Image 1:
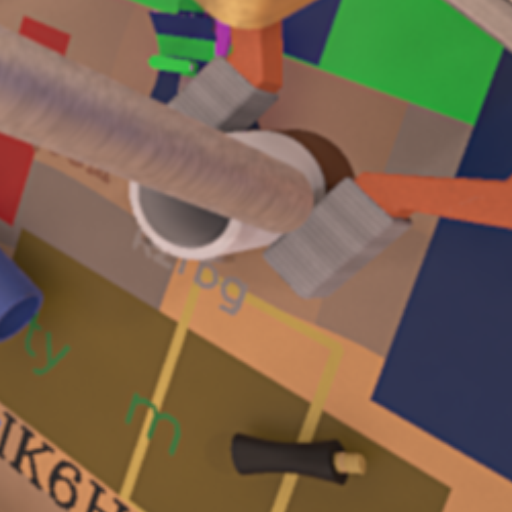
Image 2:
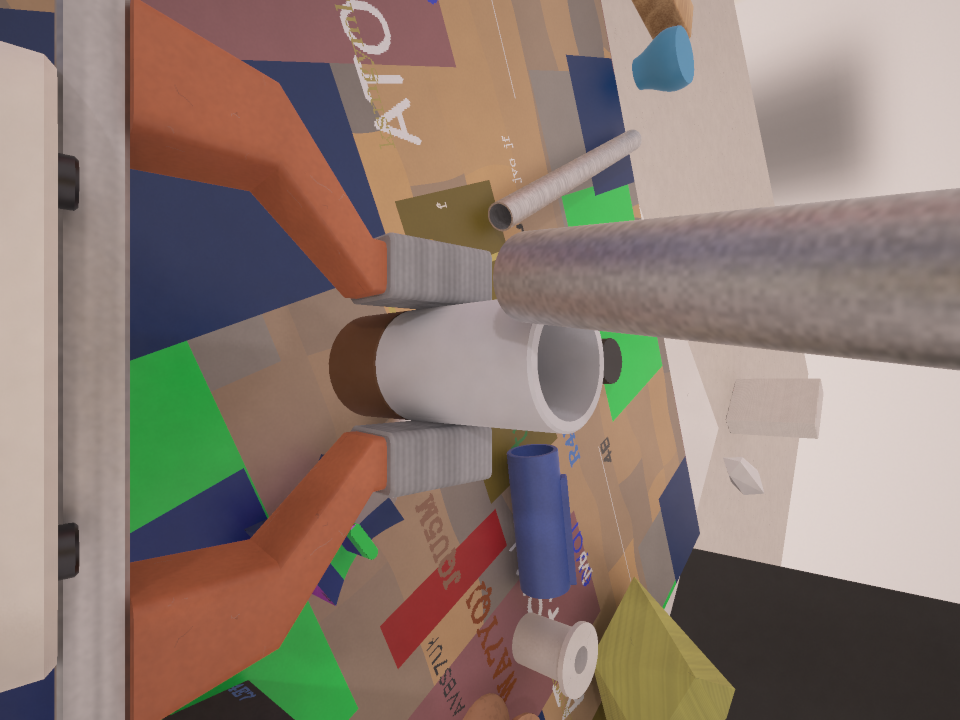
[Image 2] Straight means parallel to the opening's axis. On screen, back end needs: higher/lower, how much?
Higher, 8°
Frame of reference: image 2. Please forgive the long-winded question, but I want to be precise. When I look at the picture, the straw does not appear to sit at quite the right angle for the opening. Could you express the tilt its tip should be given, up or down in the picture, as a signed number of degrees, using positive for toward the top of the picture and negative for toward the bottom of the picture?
-8°
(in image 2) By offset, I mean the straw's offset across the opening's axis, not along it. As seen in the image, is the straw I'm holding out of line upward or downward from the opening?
upward
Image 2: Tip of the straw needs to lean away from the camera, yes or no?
No
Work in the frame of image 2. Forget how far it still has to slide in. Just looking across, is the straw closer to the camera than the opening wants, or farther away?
closer
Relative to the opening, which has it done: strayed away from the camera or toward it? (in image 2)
toward
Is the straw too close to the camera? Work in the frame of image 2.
Yes.
